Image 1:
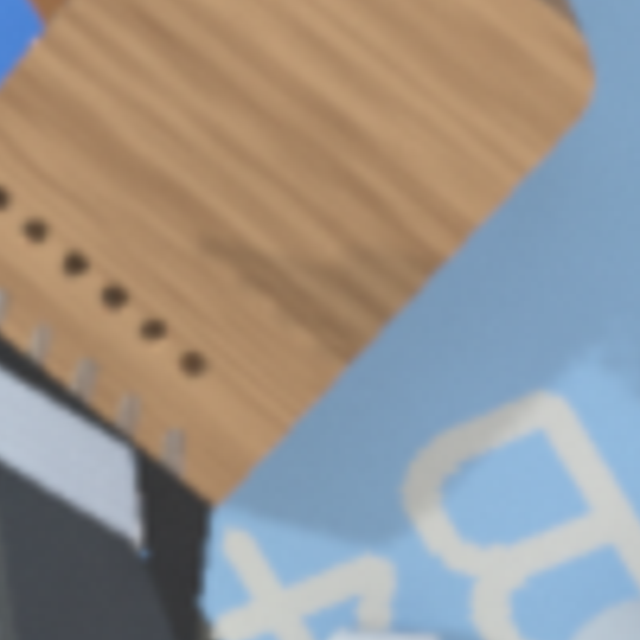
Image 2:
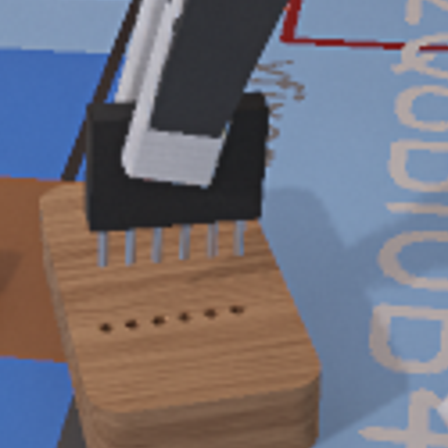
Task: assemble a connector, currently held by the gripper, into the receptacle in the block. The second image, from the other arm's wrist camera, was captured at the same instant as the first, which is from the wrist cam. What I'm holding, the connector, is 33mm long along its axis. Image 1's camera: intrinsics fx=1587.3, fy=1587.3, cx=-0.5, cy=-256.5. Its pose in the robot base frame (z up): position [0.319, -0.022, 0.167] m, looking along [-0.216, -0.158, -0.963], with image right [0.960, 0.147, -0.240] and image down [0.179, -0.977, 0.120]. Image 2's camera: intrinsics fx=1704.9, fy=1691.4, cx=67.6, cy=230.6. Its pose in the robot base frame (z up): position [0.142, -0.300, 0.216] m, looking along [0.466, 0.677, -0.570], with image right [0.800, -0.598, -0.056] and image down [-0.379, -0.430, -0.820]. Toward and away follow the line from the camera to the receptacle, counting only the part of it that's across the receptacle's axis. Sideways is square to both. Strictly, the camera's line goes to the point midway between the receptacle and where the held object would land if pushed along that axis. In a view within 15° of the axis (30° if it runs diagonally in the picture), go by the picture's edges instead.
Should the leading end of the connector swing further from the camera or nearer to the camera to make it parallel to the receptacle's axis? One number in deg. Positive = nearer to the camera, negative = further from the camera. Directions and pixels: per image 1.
-2.0
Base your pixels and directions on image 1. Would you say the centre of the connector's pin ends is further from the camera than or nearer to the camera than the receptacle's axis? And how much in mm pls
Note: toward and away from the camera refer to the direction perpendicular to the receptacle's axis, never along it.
0.0 mm
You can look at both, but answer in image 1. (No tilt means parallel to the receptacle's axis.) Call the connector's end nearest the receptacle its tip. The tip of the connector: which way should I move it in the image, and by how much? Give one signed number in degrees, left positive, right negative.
-2.8°
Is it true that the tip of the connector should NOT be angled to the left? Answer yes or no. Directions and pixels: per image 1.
yes
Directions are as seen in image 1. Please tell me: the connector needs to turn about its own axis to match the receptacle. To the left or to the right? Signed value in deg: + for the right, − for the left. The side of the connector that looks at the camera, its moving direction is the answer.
0.0
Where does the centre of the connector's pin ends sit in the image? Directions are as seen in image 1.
[66, 350]
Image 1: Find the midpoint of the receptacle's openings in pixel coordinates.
[94, 282]
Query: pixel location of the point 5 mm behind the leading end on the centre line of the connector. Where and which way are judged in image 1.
[56, 380]
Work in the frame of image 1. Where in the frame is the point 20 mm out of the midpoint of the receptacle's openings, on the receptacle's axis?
[53, 383]
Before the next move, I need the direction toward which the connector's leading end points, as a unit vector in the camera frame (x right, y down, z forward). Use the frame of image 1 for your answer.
[0.21, -0.17, 0.96]
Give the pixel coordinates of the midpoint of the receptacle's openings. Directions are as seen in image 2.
[172, 318]
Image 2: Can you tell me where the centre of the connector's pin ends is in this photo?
[170, 258]
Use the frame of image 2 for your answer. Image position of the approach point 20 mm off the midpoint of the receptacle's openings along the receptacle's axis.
[170, 232]
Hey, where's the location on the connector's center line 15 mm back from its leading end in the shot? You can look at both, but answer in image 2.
[173, 191]
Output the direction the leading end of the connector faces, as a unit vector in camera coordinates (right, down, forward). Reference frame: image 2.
[0.00, 0.81, 0.58]
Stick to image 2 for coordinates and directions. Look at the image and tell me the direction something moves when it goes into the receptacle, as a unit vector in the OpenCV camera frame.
[0.06, 0.82, 0.57]
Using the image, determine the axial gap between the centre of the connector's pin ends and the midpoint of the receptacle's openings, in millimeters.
14.1 mm
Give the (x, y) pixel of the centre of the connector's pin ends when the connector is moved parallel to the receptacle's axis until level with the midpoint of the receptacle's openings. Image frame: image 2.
[172, 318]
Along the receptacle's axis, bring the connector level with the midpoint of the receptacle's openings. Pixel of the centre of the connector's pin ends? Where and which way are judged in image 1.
[94, 282]
